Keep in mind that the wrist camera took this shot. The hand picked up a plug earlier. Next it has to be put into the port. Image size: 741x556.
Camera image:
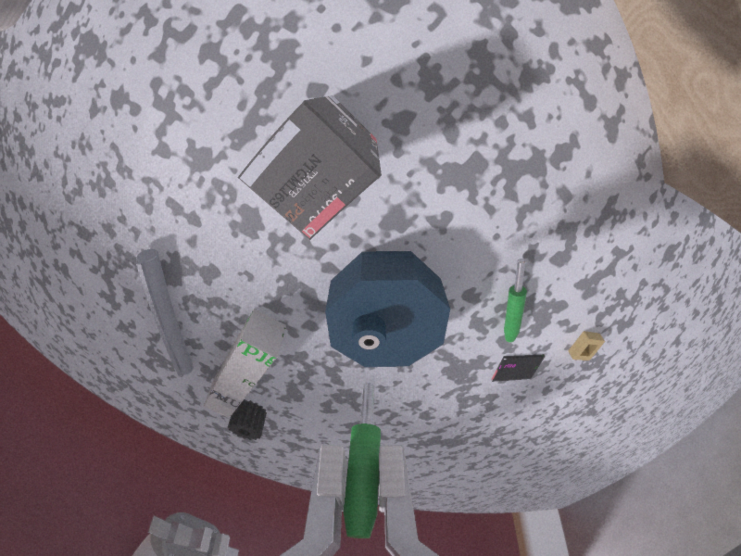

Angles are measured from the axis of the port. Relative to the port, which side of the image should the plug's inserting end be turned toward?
Left

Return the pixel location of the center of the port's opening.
(369, 342)

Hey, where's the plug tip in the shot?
(369, 385)

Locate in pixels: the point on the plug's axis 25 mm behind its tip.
(364, 449)

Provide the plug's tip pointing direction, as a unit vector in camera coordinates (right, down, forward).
[0.05, -0.57, 0.82]

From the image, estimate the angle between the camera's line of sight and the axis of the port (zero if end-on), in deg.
47

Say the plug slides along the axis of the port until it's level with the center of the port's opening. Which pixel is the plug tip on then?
(369, 342)

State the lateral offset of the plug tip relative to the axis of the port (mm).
0
